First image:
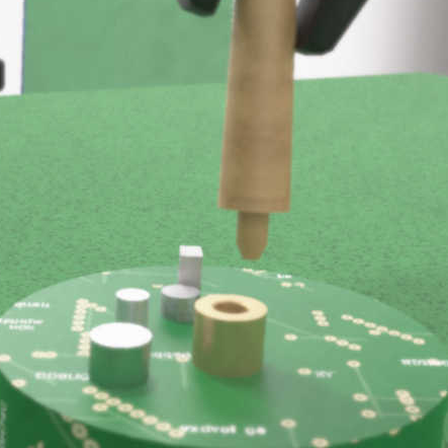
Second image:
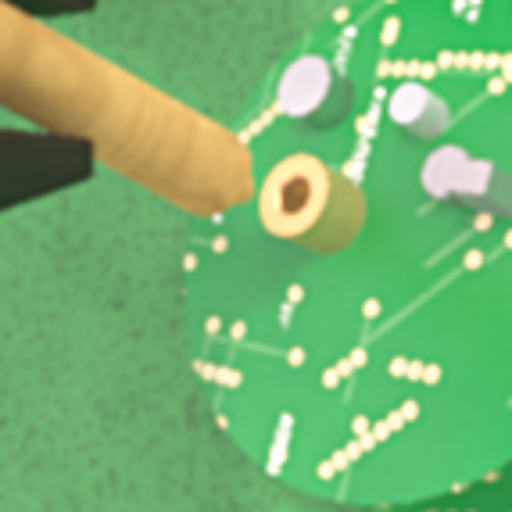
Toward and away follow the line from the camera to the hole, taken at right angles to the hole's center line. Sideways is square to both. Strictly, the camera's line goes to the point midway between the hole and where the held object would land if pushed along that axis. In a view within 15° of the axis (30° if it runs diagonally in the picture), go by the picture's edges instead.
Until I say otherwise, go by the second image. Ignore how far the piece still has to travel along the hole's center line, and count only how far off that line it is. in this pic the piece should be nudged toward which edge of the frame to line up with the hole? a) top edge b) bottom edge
a
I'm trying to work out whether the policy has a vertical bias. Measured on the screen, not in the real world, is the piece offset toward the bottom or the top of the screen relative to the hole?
Bottom
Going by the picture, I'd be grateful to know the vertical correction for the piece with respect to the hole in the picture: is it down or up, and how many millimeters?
Up, 2 mm
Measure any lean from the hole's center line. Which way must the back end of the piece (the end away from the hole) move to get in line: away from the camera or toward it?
Away from the camera
